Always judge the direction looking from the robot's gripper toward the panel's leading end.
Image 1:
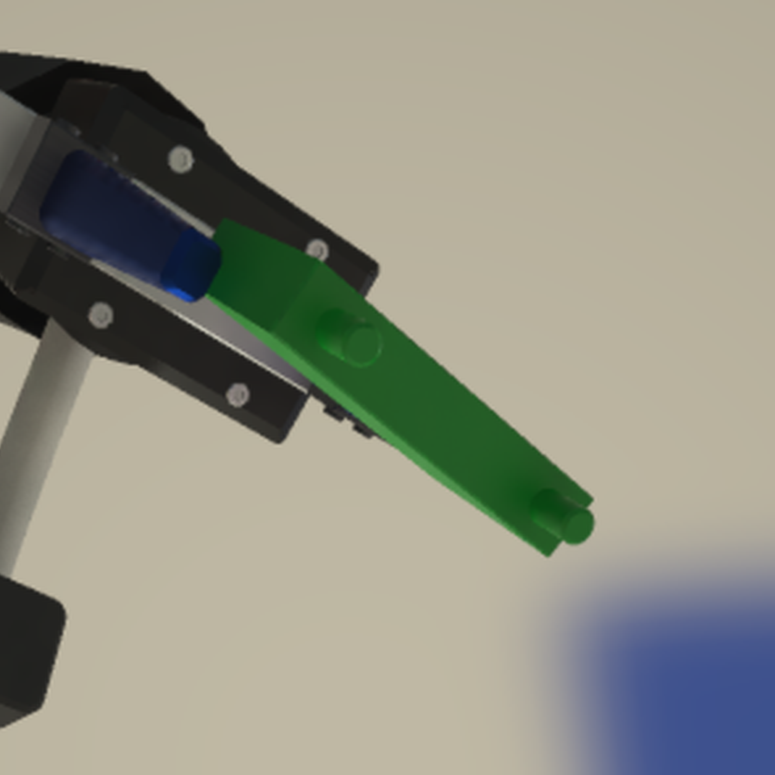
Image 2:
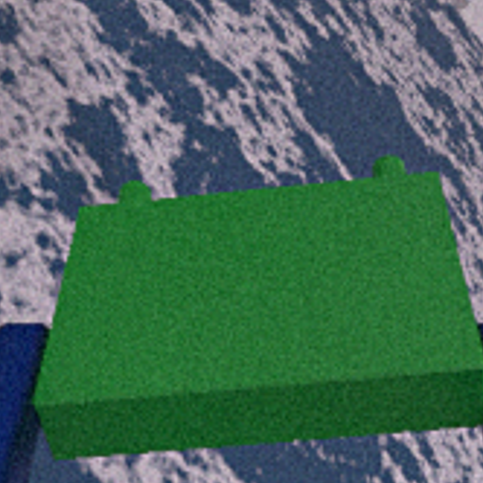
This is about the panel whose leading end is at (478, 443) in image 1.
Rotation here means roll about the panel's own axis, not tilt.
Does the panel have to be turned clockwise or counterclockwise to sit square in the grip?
clockwise
